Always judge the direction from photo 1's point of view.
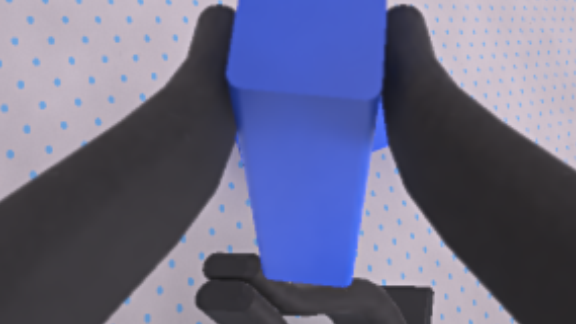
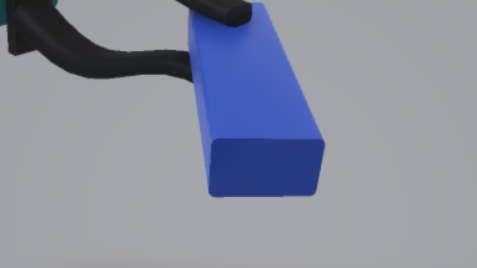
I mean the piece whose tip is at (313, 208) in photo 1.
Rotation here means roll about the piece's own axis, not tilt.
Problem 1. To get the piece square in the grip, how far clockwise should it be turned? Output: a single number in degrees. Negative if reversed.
-6
